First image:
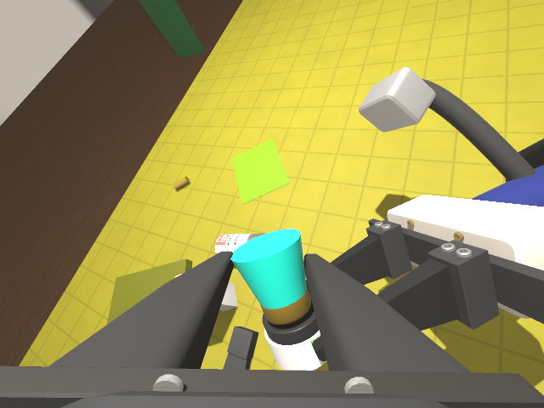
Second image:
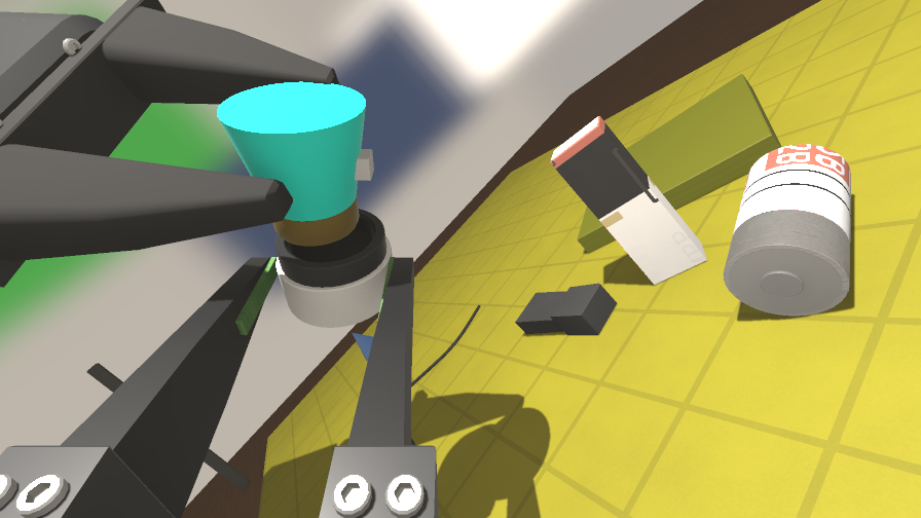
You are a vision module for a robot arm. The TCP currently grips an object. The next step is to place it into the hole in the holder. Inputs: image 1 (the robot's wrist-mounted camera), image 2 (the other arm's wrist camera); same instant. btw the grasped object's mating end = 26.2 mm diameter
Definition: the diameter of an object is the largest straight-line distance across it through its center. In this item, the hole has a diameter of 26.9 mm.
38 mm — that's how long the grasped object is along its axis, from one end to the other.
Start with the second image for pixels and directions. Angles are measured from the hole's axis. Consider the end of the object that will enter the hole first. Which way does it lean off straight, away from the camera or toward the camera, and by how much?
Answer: Away from the camera, 2°
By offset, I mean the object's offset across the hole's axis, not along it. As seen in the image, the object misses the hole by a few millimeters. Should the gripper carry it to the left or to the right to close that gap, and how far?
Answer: To the right, 3.1 mm
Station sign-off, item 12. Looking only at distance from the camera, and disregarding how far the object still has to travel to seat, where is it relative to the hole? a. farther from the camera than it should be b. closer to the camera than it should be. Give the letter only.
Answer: a
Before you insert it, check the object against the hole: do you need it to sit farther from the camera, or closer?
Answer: Closer
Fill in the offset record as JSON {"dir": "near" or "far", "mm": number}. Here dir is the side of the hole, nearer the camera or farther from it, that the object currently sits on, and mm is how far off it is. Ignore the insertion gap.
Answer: {"dir": "far", "mm": 2.7}
